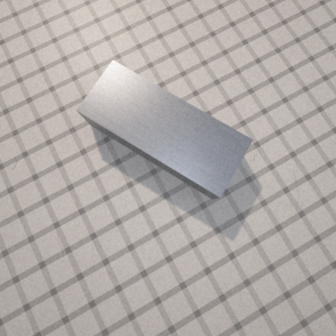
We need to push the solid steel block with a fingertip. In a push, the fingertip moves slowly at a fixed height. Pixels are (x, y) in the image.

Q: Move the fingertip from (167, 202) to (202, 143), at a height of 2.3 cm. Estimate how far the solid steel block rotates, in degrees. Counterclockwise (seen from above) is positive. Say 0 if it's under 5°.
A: 27
